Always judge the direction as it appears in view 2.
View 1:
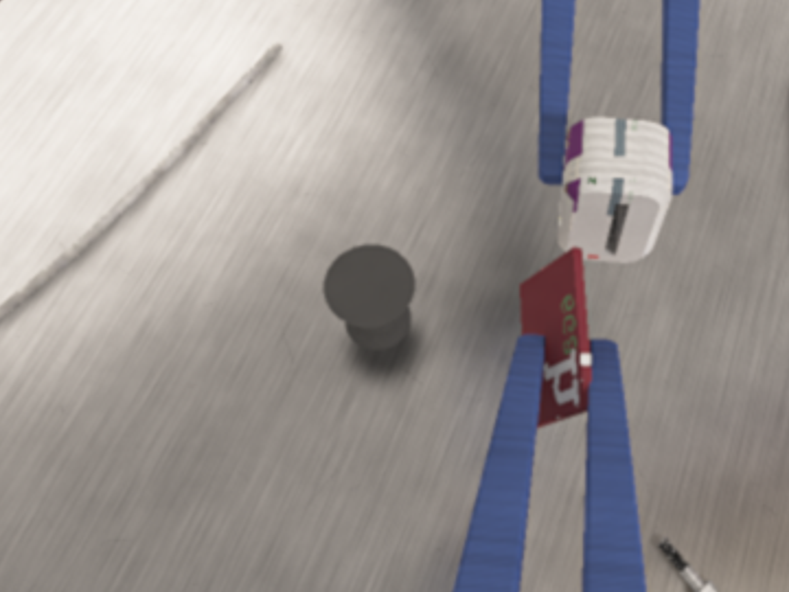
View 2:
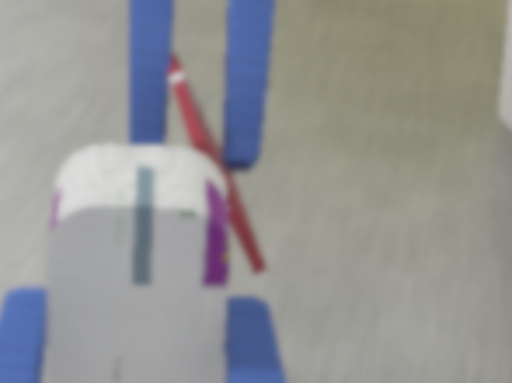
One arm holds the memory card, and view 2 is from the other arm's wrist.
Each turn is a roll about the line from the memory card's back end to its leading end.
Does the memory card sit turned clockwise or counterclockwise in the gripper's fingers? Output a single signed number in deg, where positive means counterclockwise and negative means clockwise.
29
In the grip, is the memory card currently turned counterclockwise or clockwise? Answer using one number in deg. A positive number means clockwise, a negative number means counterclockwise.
-29
